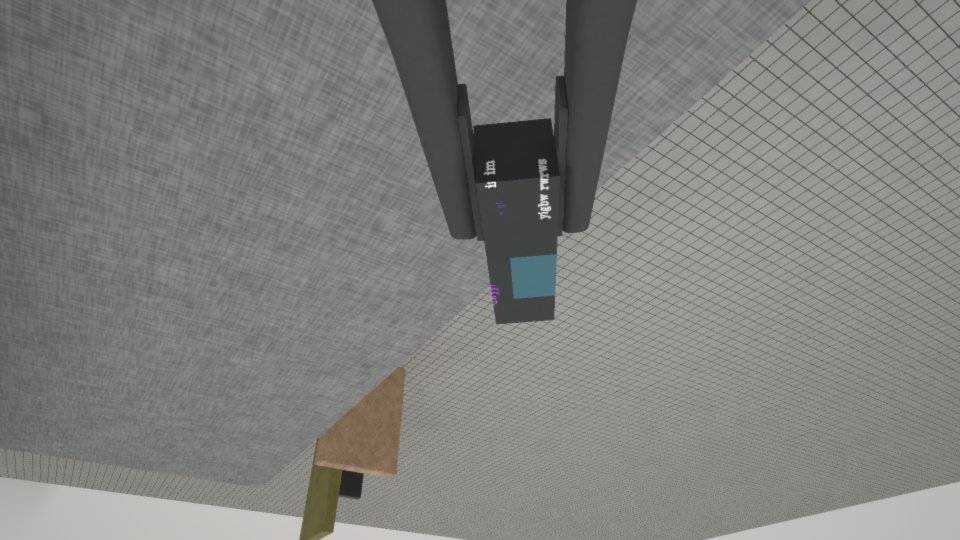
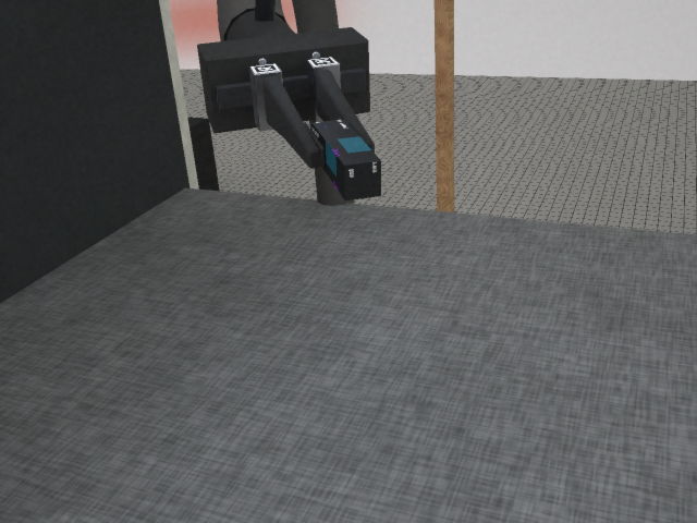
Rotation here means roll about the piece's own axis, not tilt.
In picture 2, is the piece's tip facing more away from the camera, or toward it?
Toward
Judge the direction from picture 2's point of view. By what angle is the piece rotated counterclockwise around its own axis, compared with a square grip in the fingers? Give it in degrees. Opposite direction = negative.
-2
